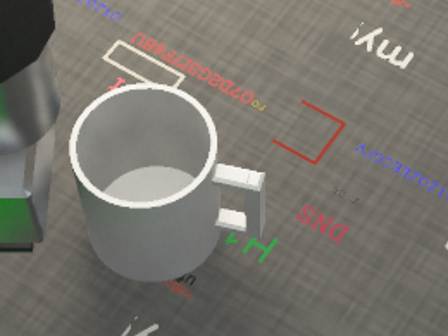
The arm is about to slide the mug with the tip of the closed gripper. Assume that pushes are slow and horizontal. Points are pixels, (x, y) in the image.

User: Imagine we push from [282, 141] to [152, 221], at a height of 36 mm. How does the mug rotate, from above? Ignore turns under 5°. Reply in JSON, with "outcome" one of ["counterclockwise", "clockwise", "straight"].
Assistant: {"outcome": "clockwise"}
